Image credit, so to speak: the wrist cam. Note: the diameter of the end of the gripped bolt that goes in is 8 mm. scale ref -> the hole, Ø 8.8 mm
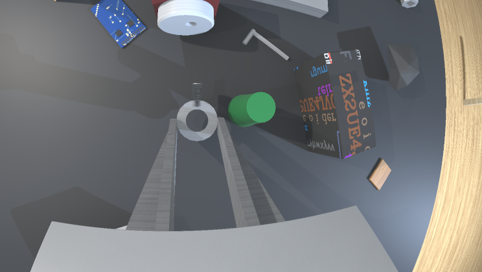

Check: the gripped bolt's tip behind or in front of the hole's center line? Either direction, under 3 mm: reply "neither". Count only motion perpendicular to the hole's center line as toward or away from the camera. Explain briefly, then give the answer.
Tip at (197, 83), hole at (191, 24)
Gap along the axis ≈ 45.9 mm
Pushed straight in, it lands at (196, 28)
Its miss has a component of 3.9 px away from the viewer
Scale that way ≈ 0.47 px/mm
Offset = 3.9 / 0.47 = 8.3 mm
Answer: Behind

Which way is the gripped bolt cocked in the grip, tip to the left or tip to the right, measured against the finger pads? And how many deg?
2° right

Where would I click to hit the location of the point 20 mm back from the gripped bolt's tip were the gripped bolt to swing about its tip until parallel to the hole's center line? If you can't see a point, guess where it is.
(197, 109)

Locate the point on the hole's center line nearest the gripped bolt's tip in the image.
(191, 82)
